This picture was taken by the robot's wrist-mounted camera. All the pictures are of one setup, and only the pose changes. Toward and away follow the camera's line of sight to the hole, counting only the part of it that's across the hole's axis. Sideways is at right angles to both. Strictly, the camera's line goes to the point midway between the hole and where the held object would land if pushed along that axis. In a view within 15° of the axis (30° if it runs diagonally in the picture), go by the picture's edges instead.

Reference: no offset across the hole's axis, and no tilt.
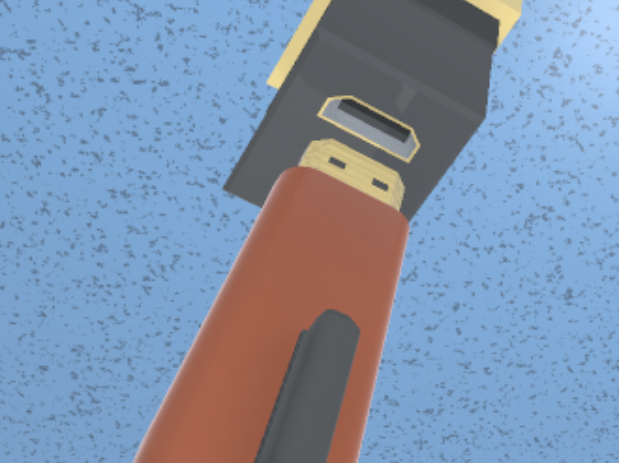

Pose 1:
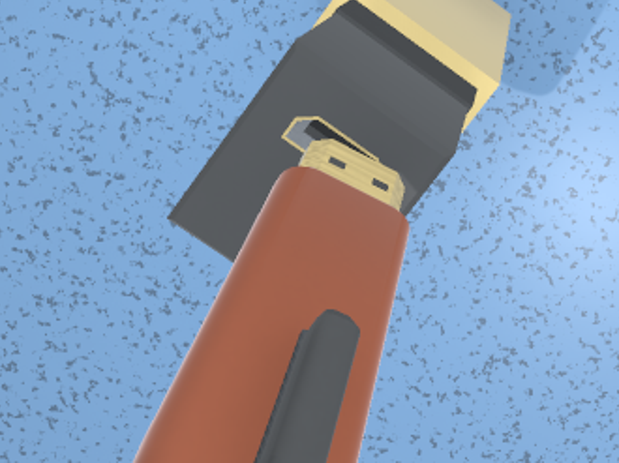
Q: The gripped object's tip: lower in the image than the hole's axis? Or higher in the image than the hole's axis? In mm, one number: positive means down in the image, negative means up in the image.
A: 0.0
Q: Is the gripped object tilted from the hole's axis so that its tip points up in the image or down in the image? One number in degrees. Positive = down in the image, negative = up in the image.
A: -14
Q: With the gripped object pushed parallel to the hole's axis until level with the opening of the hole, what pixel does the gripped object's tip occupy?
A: (366, 152)

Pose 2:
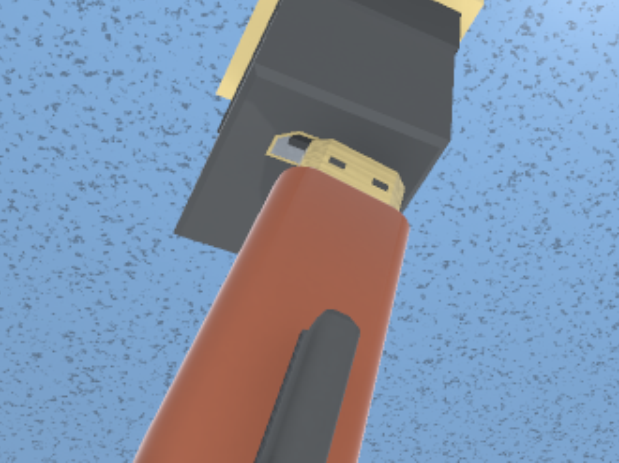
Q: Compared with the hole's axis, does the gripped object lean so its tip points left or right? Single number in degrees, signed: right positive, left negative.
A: +5
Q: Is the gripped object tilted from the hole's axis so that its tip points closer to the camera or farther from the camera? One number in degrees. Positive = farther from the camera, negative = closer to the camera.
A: +5
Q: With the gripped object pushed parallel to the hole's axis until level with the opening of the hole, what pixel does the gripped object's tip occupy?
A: (358, 161)

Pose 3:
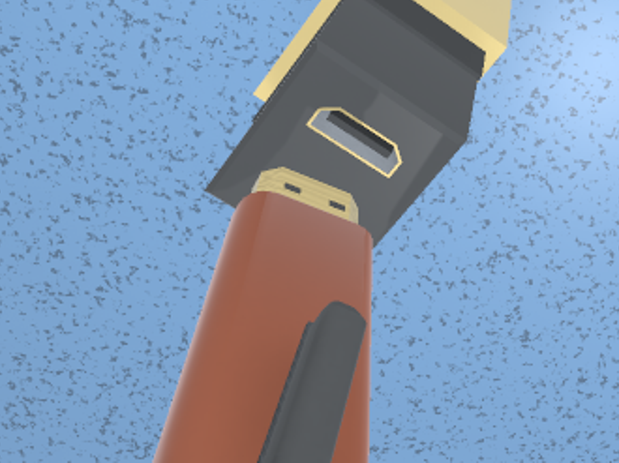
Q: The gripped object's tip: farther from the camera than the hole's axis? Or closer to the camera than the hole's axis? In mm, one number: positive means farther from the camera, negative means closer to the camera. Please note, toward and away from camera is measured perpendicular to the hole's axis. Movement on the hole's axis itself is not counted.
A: +1.7
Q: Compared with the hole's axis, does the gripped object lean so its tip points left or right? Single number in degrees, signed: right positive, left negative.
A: -9
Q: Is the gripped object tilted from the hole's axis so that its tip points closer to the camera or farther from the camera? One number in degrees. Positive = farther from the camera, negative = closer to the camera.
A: +6
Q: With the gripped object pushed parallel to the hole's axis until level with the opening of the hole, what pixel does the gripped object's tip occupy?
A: (336, 140)

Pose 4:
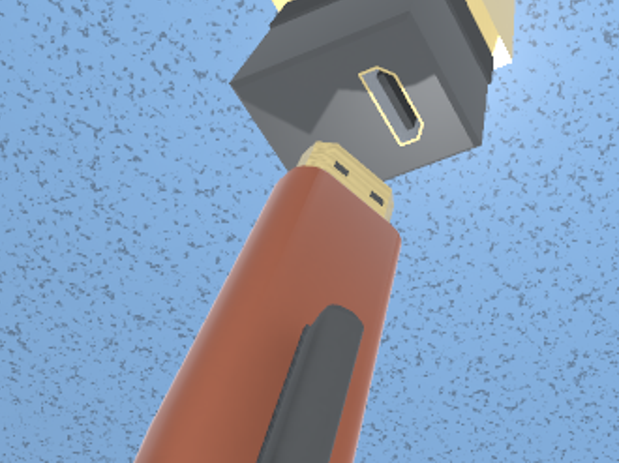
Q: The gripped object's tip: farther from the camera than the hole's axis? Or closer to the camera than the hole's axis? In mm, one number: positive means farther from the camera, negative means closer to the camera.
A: -2.3
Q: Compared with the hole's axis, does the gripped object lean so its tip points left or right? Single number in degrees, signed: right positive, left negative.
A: 0
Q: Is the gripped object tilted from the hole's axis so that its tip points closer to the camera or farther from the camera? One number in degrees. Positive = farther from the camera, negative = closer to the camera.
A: +2
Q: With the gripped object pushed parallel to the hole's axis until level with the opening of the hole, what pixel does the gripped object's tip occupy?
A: (385, 89)

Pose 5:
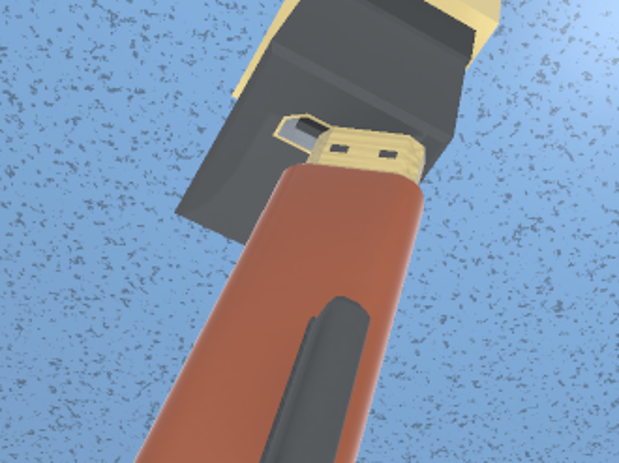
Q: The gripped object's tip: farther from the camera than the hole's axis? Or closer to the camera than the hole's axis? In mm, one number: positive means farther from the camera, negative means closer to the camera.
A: -4.9
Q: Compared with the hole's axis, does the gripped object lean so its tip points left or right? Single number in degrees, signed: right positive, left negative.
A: +1
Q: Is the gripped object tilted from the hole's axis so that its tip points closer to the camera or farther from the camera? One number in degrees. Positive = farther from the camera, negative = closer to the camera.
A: -8
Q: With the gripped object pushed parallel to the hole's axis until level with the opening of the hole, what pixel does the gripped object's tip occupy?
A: (377, 129)

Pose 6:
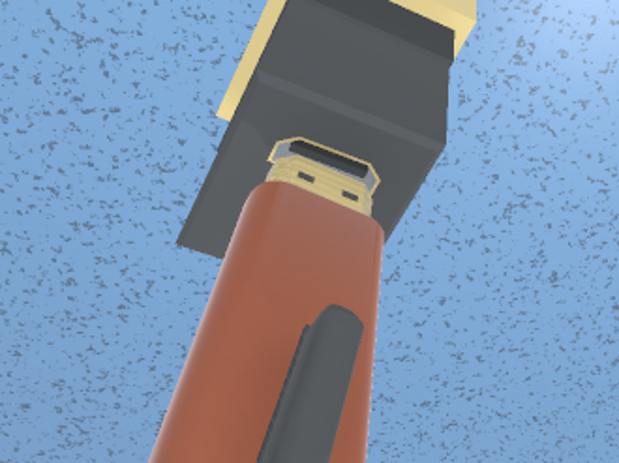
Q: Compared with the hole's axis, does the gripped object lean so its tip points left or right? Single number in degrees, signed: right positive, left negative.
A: -1
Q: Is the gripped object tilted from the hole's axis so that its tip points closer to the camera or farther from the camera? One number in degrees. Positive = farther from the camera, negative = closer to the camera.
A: +6
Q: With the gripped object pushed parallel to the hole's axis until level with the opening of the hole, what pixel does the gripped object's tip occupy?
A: (328, 165)

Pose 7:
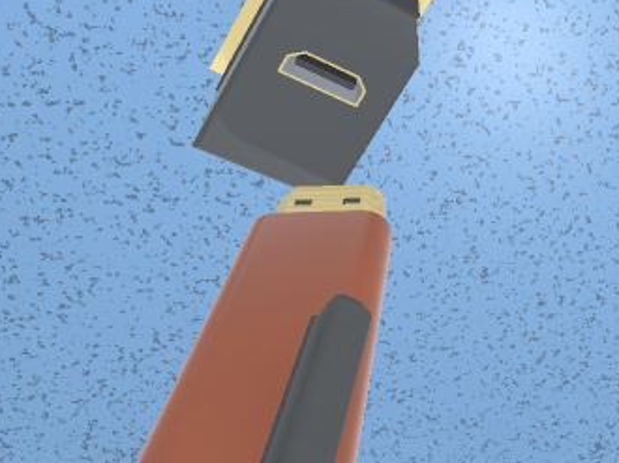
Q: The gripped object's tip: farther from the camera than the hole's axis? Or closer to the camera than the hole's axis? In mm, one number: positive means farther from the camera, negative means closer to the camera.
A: +1.5
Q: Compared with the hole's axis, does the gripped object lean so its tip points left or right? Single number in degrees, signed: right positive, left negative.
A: +6
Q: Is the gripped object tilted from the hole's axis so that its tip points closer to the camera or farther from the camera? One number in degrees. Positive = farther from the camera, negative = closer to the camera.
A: +3
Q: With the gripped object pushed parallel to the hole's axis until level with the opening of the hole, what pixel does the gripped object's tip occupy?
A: (348, 87)
